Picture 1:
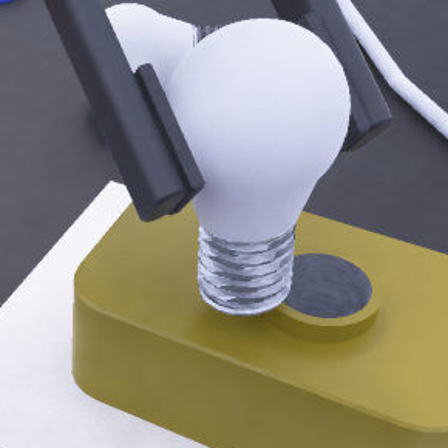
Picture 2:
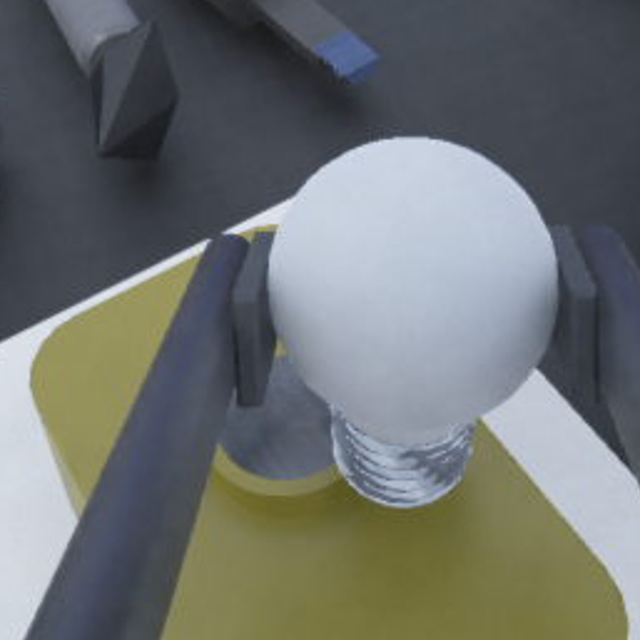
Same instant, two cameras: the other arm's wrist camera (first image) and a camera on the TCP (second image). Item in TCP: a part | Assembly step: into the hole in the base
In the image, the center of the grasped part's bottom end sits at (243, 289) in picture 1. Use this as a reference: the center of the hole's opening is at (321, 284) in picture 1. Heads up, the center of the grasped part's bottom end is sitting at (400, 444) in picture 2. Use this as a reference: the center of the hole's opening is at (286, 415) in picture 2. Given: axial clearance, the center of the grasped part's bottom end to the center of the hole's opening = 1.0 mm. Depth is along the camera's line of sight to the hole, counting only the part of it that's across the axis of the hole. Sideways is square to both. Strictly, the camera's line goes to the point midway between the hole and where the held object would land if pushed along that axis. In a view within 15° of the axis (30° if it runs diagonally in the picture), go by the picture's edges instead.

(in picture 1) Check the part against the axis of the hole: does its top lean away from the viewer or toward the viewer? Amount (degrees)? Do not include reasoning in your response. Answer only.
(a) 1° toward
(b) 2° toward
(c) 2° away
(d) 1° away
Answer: c
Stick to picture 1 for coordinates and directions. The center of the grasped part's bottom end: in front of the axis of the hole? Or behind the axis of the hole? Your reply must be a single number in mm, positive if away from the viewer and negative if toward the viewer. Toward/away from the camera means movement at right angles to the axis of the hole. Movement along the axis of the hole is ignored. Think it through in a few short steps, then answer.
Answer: Picture 1: leading end at (243, 289), hole at (321, 284)
Picture 2: leading end at (400, 444), hole at (286, 415)
Let g be the gap along the axis, d the offset away from picture 1's camera, and s the offset to the right in picture 1
s ≈ -13.6 mm
In picture 1 it looks -3.8 mm out along the axis: 0.76 g + 0.65 d + 0.03 s = -3.8
In picture 2 it looks -5.4 mm out along the axis: 0.55 g - 0.49 d + 0.67 s = -5.4
Solving: g = 1.0 mm, d = -6.4 mm
=> -6.4
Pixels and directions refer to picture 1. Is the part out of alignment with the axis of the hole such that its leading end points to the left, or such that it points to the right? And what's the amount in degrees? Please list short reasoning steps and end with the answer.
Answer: Leading end at (243, 289)
50 mm back along its center line: (257, 29)
If it were straight, that would be at (294, 37)
The difference has a component of 38.0 px to the left
At about 6.87 px/mm, that's 38.0 / 6.87 = 5.5 mm
Its top leans asin(5.5 / 50) = 6° that way, so its leading end points to the right
=> 6° right
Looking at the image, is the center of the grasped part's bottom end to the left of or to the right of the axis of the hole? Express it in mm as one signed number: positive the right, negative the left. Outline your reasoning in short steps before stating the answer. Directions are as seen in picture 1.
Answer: Leading end at (243, 289), hole at (321, 284)
Gap along the axis ≈ 1.0 mm
Pushed straight in, it lands at (242, 293)
Its miss has a component of 74.9 px to the left
Scale that way ≈ 5.53 px/mm
Offset = 74.9 / 5.53 = 13.5 mm
=> -13.5
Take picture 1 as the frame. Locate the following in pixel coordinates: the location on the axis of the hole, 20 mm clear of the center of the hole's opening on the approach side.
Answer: (346, 197)
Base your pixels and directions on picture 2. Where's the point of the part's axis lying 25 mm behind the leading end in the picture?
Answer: (407, 336)
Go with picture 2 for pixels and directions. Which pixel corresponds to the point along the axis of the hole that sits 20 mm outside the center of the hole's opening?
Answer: (271, 316)
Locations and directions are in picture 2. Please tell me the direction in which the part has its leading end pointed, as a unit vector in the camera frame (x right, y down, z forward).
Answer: [0.04, 0.68, 0.73]
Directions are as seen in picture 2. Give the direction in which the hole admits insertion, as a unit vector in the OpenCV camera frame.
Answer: [0.09, 0.75, 0.66]
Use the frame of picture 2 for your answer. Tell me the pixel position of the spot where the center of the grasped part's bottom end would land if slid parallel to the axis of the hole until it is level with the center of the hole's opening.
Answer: (400, 449)
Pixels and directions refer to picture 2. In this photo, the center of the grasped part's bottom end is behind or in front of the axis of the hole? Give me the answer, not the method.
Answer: In front
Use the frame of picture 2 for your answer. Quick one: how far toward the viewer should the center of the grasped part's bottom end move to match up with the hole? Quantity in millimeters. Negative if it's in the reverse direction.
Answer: -6.3
